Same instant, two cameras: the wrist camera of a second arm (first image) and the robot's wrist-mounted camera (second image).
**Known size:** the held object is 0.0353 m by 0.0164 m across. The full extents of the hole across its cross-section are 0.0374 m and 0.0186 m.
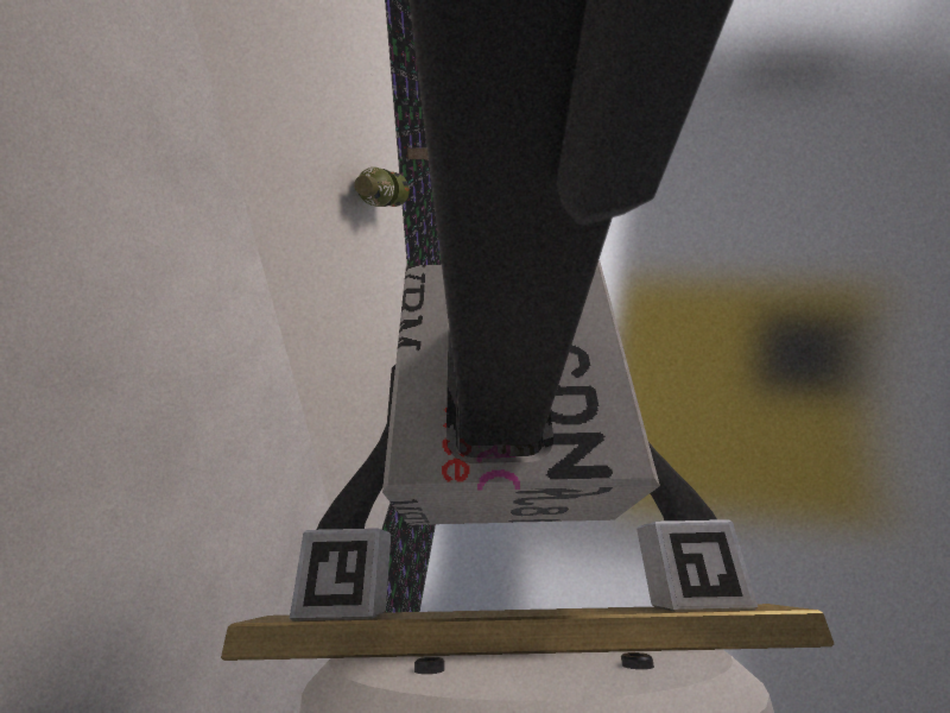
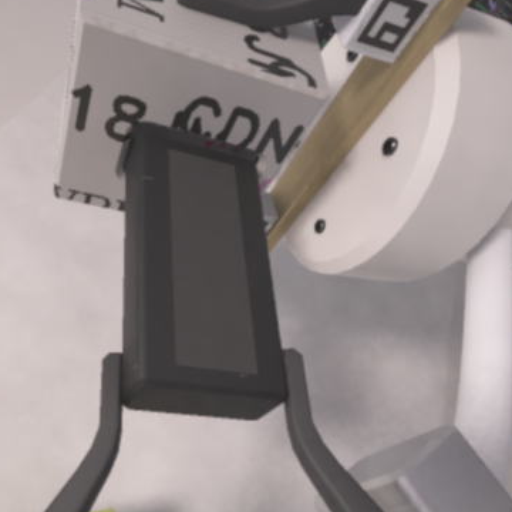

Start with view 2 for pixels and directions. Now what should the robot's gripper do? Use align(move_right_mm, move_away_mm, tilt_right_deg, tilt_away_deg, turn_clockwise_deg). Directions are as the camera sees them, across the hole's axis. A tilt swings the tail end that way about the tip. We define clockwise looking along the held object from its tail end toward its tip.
align(0.0, 0.5, 0, 0, 0)
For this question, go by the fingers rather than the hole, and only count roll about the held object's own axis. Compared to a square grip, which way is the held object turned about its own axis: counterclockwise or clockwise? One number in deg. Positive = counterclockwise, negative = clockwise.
-18.8
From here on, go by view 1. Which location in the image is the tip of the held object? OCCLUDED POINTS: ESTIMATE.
(498, 372)
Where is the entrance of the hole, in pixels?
(496, 373)
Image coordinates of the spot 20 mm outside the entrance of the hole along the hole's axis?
(498, 319)
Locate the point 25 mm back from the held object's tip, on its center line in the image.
(502, 300)
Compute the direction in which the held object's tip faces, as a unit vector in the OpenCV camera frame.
[0.02, 0.54, 0.84]
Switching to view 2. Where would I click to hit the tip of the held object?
(190, 167)
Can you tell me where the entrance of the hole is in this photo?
(190, 168)
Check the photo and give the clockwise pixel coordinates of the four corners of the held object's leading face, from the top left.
(141, 132), (253, 162), (232, 197), (128, 173)
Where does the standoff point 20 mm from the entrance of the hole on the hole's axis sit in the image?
(193, 222)
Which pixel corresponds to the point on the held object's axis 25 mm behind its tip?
(194, 237)
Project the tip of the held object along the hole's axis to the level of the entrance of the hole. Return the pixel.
(190, 167)
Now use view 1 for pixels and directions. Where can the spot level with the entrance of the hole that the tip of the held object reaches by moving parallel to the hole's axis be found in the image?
(498, 373)
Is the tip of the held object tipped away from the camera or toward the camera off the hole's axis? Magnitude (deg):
0.2° away
